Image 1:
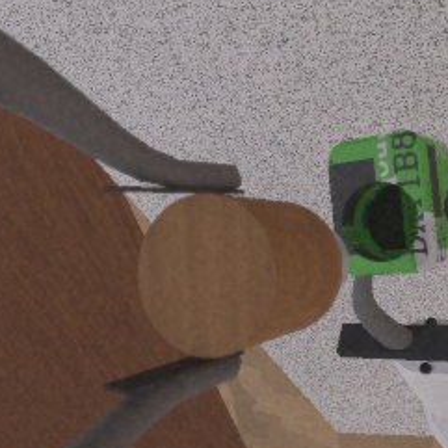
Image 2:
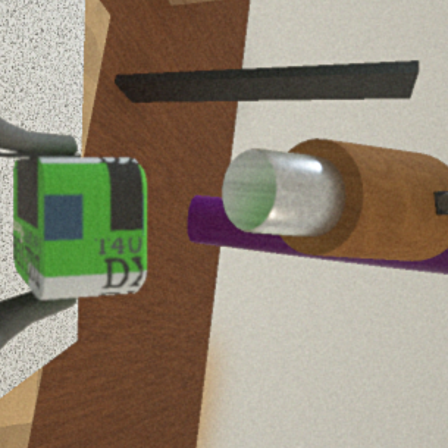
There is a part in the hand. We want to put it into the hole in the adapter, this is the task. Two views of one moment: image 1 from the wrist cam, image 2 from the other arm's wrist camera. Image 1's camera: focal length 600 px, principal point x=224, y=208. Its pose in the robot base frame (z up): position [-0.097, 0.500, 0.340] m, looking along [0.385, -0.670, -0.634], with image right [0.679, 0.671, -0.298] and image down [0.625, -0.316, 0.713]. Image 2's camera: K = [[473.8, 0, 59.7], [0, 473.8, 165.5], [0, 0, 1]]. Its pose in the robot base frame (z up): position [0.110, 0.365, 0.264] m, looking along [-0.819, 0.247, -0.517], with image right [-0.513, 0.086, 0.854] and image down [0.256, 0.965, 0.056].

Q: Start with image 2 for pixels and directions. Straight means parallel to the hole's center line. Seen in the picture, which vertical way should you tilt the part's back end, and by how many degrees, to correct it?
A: Up, 6°
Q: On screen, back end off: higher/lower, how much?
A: Lower, 6°
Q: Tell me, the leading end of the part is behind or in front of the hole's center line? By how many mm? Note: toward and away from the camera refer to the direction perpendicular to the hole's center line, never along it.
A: 10.2 mm in front
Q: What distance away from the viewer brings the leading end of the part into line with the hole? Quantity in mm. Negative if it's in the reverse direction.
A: +10.2
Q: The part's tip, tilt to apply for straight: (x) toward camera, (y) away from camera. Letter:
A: y
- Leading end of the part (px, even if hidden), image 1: x=312, y=262
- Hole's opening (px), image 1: x=378, y=221
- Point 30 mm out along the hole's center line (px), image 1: x=334, y=224
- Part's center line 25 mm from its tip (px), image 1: x=270, y=267
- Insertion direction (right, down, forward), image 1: [0.59, -0.01, 0.81]
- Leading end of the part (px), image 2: x=247, y=189
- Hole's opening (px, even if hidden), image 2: x=122, y=219
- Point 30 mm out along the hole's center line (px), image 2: x=225, y=216
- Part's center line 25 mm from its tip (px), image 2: x=325, y=197
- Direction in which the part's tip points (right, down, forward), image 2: [-0.95, -0.10, -0.29]
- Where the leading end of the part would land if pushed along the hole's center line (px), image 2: x=138, y=191
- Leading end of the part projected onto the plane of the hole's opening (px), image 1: x=357, y=255
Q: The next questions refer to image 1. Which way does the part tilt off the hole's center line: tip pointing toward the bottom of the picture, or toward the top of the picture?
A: Down
